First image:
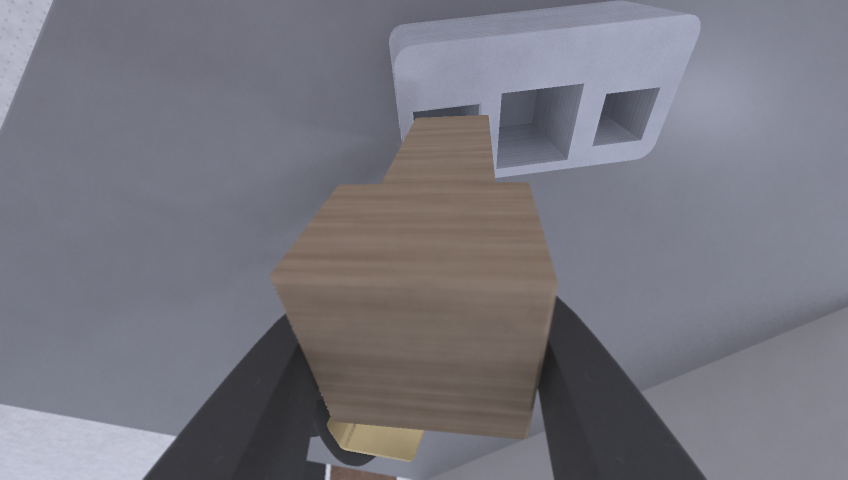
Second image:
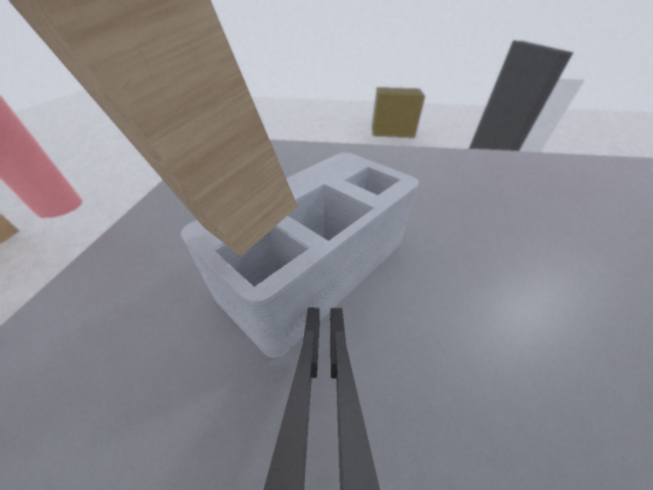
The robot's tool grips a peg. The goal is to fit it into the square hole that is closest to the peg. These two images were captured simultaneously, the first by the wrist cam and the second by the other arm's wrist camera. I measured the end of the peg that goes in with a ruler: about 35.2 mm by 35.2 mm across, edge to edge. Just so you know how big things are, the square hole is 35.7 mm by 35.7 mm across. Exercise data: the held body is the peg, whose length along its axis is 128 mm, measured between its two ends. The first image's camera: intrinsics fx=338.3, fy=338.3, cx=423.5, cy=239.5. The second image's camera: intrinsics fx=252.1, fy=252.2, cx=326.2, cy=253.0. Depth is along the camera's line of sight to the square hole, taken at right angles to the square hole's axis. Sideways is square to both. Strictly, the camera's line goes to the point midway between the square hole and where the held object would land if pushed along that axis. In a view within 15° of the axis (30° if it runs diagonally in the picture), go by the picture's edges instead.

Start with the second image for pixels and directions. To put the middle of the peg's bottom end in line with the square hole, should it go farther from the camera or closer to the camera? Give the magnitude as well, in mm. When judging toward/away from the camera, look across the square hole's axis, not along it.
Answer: closer, 2.3 mm
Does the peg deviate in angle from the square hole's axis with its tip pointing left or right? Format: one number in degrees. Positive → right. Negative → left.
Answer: 15
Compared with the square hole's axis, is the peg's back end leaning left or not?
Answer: yes
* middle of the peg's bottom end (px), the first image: (452, 151)
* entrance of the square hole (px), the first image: (447, 140)
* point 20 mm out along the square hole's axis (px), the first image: (454, 156)
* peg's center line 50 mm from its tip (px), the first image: (445, 196)
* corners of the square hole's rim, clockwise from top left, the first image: (413, 112), (479, 104), (477, 164), (418, 172)
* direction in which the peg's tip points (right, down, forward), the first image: [0.13, -0.57, 0.81]
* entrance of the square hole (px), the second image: (261, 248)
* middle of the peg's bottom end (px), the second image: (249, 217)
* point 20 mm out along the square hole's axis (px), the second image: (254, 218)
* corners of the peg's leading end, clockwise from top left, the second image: (203, 227), (256, 187), (297, 206), (241, 256)
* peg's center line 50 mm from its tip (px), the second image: (181, 111)
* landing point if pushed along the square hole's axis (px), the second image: (256, 246)
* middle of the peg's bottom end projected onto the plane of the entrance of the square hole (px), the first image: (446, 135)
